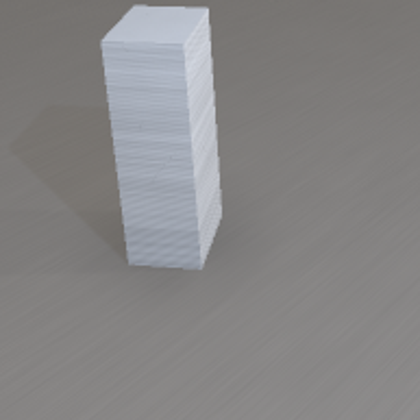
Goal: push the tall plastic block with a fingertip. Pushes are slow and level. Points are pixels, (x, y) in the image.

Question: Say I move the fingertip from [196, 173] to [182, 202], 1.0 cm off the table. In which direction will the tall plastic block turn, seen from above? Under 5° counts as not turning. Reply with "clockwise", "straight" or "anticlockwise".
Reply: straight
